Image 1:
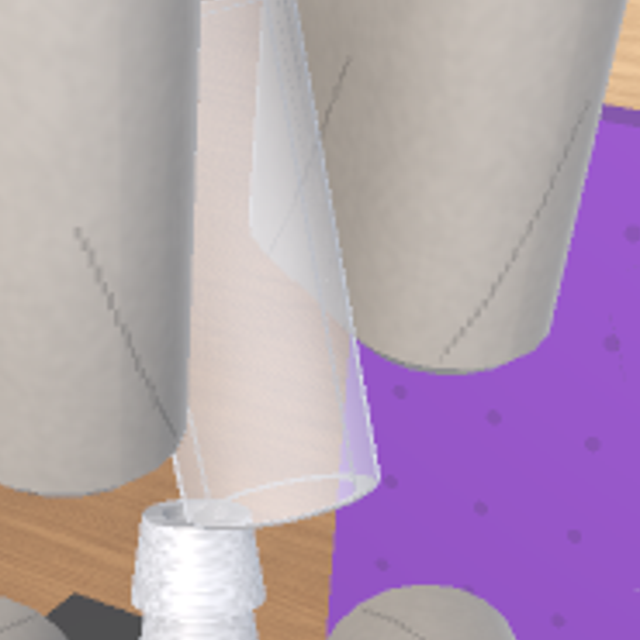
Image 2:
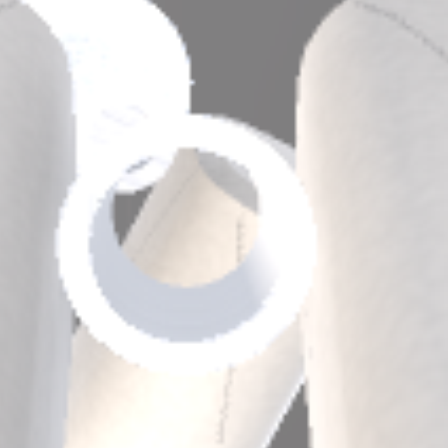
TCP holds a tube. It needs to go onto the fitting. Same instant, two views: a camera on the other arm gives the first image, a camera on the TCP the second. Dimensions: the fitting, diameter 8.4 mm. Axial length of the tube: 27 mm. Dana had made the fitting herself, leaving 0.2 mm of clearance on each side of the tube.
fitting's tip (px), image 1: [196, 512]
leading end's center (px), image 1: [283, 500]
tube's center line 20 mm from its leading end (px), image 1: [211, 144]
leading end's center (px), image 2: [186, 212]
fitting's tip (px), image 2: [123, 138]
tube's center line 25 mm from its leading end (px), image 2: [186, 243]
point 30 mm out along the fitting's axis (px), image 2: [204, 242]
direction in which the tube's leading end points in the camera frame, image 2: [-0.02, -0.03, 1.00]
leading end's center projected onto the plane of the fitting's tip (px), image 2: [183, 208]
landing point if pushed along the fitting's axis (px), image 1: [283, 521]

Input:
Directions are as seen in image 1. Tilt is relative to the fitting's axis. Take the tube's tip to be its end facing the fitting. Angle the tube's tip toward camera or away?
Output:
away

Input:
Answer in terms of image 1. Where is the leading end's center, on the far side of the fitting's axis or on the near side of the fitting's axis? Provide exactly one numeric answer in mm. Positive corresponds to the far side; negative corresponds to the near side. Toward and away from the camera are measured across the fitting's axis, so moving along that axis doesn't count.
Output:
-2.1

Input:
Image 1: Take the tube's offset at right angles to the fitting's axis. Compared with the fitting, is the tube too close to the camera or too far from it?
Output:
Too close

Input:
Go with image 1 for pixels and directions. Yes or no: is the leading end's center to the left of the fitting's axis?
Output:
no

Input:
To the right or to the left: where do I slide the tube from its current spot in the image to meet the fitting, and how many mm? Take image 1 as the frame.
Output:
To the left, 5.2 mm

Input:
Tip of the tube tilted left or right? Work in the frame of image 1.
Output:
Right

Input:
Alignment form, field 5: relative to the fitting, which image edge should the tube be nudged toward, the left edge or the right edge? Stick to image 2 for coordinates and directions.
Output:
Left edge
